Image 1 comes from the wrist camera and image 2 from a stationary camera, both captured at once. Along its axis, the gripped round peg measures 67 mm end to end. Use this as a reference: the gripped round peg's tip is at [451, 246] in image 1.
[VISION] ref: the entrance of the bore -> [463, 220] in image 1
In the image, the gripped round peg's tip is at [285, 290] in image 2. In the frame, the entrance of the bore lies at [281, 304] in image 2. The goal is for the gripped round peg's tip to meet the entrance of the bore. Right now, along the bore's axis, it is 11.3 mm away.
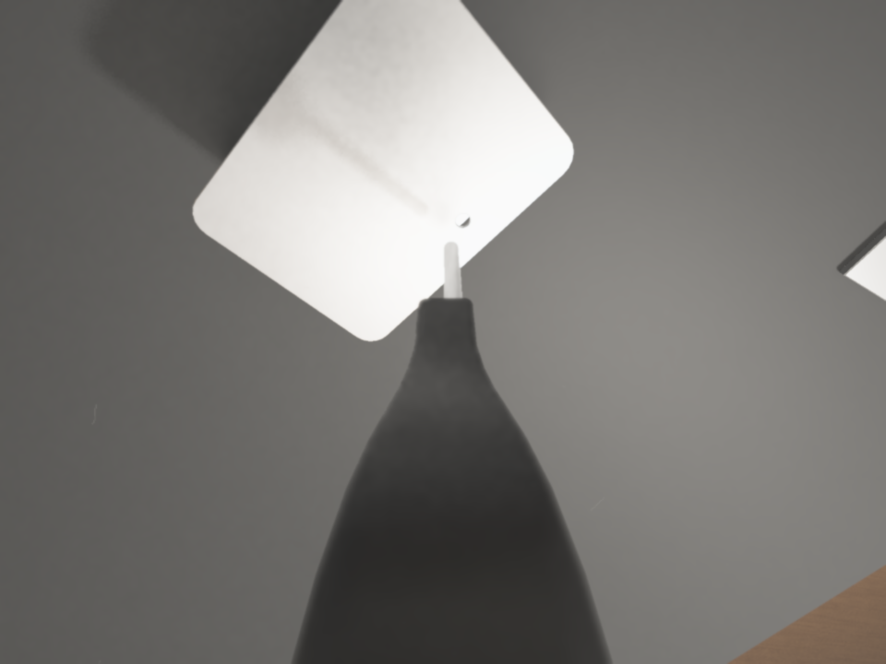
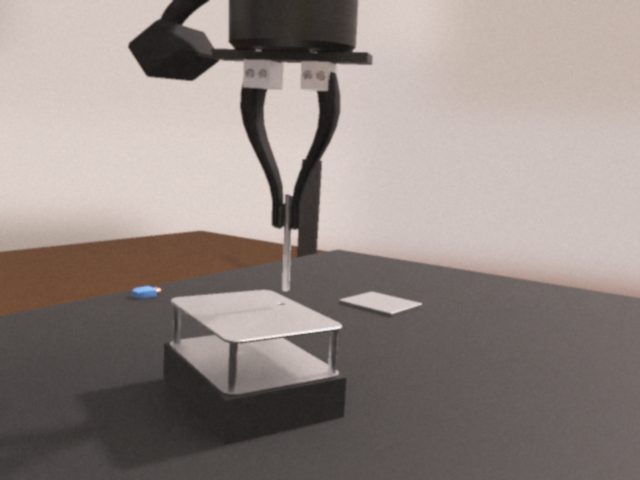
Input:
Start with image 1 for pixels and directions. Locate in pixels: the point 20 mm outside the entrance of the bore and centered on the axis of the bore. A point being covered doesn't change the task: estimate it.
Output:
[470, 246]
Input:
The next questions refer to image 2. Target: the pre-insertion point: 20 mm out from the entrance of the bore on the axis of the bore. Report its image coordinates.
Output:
[282, 276]
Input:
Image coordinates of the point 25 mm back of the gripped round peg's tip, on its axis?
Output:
[286, 255]
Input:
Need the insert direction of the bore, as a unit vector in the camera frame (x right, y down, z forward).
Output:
[-0.06, 0.99, 0.14]
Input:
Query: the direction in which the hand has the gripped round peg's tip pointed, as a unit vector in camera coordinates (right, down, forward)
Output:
[-0.04, 0.97, 0.22]
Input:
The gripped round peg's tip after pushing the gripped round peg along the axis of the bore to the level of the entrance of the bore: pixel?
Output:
[285, 306]
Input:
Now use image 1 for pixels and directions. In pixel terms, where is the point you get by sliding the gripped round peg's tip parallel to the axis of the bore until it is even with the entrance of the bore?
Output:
[447, 232]
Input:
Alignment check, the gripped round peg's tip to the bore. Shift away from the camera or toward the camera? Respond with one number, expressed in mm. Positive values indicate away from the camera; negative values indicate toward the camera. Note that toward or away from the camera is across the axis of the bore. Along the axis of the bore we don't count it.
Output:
-2.6
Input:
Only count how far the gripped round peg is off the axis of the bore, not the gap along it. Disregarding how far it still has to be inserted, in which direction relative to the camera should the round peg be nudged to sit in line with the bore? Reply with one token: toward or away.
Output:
toward
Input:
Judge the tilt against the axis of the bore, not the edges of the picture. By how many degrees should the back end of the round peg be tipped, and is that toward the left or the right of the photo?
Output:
5°, toward the right.
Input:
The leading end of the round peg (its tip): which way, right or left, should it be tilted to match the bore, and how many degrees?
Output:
Left, 5°
